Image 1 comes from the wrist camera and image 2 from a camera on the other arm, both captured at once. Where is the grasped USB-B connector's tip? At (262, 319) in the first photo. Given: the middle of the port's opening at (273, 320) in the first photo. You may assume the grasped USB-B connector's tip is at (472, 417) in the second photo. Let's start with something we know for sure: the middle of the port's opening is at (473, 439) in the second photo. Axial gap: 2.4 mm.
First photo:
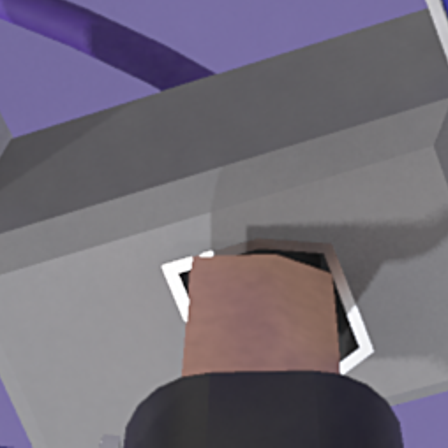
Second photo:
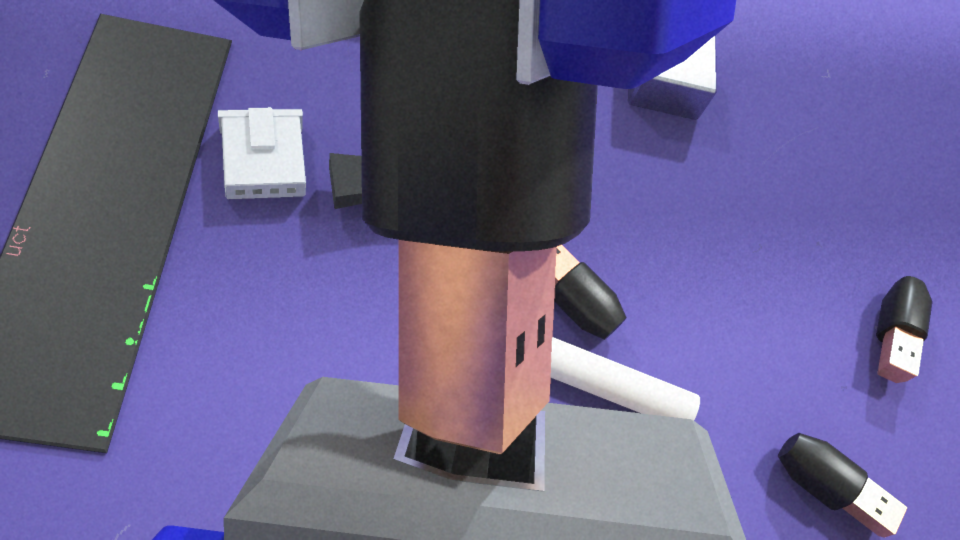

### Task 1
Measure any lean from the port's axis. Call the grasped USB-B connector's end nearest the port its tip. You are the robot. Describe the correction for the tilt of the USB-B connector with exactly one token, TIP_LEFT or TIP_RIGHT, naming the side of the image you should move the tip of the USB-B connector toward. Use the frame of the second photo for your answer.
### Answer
TIP_LEFT
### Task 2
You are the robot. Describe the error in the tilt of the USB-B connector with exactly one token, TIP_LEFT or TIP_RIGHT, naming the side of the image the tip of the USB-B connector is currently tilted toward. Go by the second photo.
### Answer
TIP_RIGHT
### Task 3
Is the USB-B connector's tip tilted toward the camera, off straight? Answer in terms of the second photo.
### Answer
Yes.
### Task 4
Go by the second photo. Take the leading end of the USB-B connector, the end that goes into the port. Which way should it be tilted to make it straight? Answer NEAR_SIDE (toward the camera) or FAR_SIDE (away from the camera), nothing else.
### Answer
FAR_SIDE
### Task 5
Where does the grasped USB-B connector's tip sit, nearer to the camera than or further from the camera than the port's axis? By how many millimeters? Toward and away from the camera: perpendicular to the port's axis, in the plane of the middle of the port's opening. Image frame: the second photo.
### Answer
1.5 mm nearer
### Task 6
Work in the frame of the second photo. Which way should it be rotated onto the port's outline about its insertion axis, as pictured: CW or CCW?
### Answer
CCW
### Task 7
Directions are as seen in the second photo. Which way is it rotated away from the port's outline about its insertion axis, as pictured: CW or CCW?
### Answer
CW
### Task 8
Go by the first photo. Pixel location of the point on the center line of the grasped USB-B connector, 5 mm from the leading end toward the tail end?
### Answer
(263, 373)
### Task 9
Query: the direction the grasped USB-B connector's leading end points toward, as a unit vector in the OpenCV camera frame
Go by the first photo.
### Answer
[-0.02, -0.33, 0.95]
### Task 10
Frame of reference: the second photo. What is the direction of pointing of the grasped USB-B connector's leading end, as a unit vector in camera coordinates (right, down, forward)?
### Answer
[-0.02, 0.97, 0.25]
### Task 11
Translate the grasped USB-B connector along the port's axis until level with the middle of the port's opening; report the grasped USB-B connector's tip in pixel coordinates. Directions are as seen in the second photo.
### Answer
(469, 451)
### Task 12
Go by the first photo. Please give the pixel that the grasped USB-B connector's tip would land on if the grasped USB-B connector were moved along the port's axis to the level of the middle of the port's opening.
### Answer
(266, 296)
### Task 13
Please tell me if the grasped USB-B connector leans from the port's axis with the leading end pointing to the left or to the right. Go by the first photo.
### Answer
left
